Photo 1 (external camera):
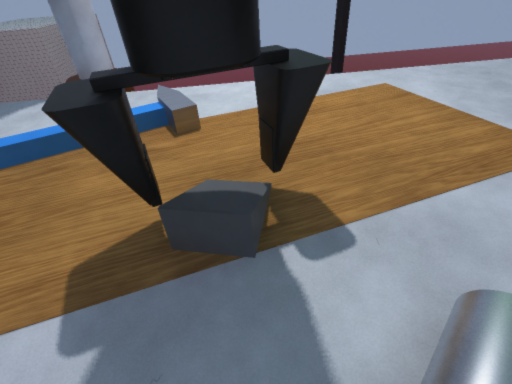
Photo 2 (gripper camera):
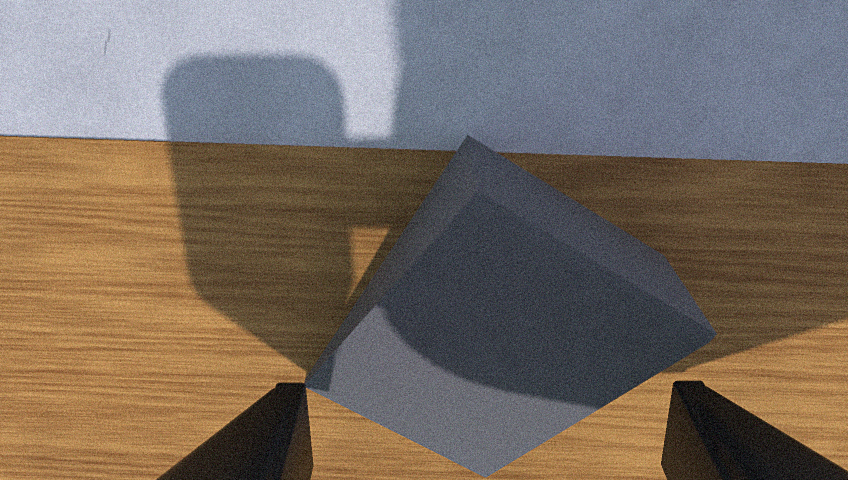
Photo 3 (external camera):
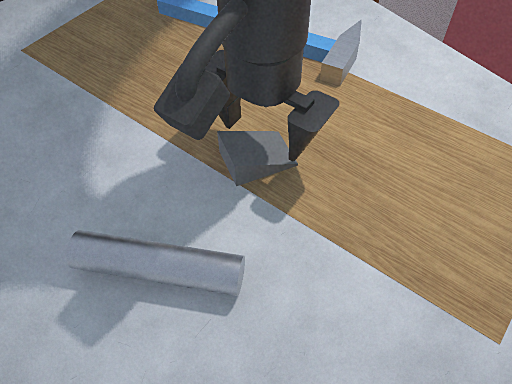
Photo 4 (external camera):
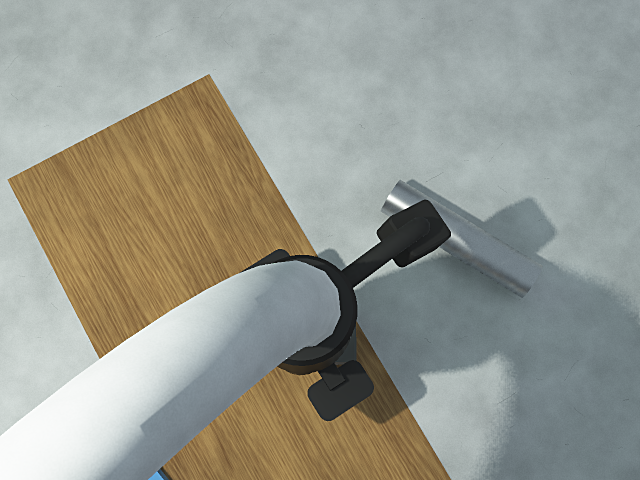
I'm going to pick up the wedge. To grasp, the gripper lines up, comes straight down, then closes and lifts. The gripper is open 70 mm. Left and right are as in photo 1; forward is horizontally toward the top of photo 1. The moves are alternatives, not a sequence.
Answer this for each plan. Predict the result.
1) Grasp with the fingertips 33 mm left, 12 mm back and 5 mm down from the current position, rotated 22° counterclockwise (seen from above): It slips out of the fingers as they lift.
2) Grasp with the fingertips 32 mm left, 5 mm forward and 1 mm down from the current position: The fingers miss it, and close on air.
